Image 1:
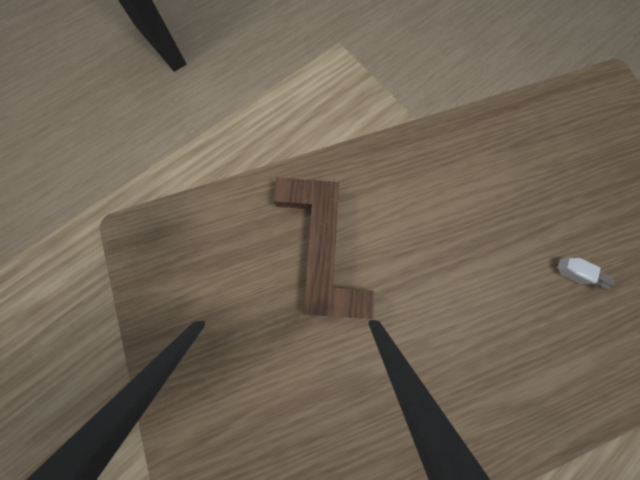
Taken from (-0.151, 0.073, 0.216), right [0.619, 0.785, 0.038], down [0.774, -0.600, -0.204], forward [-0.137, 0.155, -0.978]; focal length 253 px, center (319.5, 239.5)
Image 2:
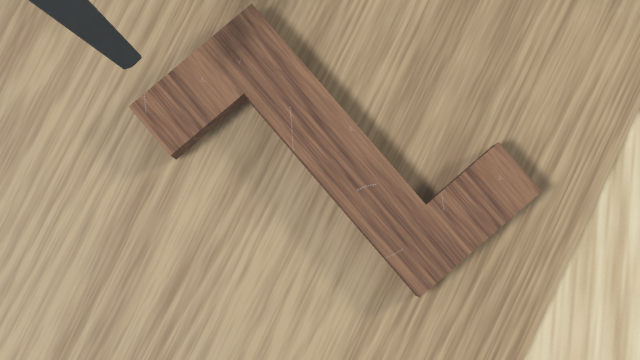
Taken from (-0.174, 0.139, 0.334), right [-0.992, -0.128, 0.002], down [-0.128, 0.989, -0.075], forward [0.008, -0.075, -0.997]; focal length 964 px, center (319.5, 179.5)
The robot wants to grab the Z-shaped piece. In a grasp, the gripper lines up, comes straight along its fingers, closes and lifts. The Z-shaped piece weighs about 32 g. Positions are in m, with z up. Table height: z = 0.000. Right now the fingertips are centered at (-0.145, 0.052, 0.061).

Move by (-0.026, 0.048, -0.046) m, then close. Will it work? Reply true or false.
false

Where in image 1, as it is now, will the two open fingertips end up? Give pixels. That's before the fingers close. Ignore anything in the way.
(261, 250) and (378, 251)

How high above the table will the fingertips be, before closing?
0.014 m

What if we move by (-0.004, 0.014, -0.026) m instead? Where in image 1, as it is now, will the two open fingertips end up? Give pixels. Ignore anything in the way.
(234, 300) and (371, 300)
